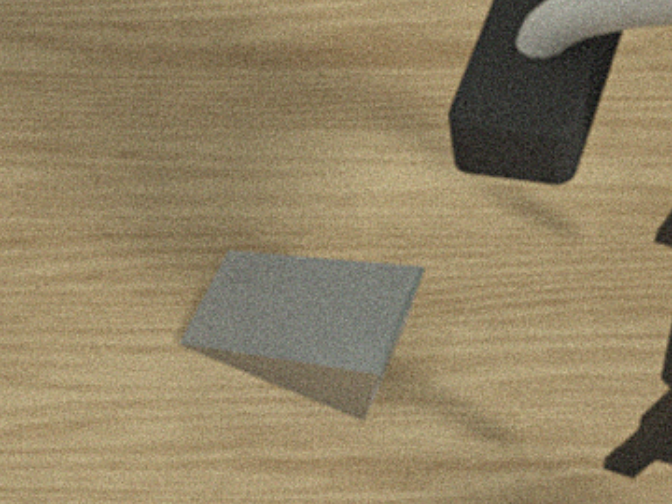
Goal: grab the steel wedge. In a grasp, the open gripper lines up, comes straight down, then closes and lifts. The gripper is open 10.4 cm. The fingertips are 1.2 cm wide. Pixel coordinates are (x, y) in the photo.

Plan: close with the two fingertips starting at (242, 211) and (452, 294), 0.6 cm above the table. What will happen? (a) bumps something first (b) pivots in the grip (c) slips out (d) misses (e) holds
d
